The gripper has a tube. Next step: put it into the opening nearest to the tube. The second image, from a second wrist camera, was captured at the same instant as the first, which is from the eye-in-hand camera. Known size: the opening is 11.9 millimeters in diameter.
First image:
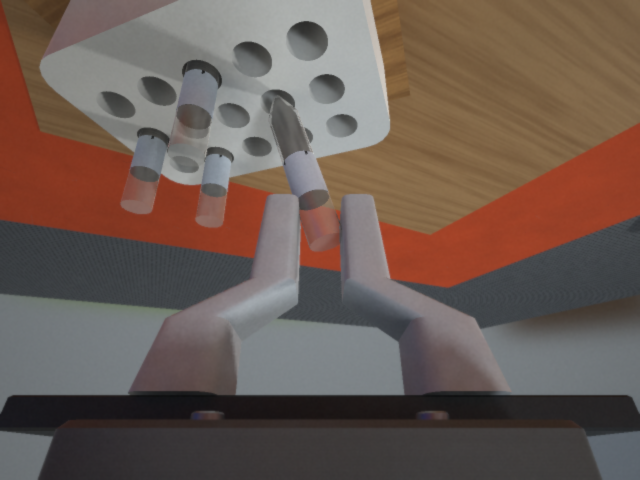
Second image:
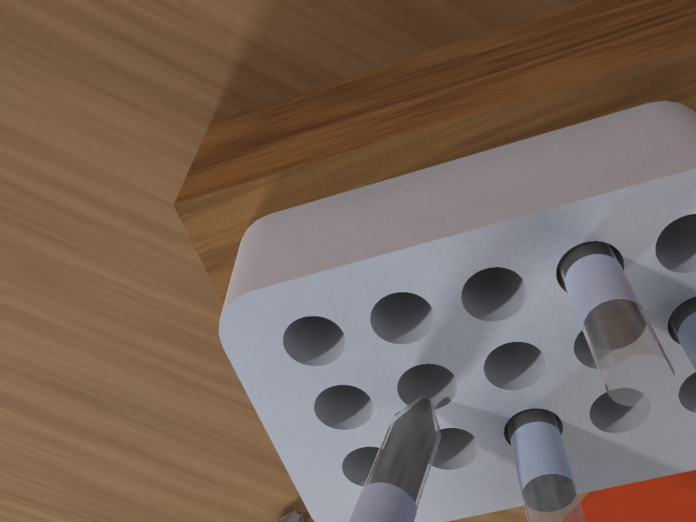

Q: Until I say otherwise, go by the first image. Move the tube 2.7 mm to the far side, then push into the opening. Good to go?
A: Not yet. Swing the tube's rear end 16.8 deg left and 3.7 deg to the far side, pivoting on its tip. Then make that move, and guide it straight in.
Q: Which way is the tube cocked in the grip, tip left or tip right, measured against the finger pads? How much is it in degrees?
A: 17.2 deg left
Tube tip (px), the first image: (276, 98)
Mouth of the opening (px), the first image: (277, 103)
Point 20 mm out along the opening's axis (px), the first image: (274, 150)
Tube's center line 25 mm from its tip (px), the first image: (297, 155)
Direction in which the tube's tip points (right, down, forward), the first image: [-0.30, -0.86, 0.41]
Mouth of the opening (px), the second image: (427, 387)
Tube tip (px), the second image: (426, 399)
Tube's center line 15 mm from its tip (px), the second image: (407, 452)
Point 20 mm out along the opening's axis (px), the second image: (434, 462)
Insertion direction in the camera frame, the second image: [0.02, -0.52, 0.85]
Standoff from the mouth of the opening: 0.5 mm
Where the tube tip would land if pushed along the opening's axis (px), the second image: (426, 398)
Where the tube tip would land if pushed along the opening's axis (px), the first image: (276, 97)
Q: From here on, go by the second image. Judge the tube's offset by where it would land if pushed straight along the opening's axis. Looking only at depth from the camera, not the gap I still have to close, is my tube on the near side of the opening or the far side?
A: It's on the far side.
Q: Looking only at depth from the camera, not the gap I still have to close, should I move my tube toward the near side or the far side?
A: Toward the near side.
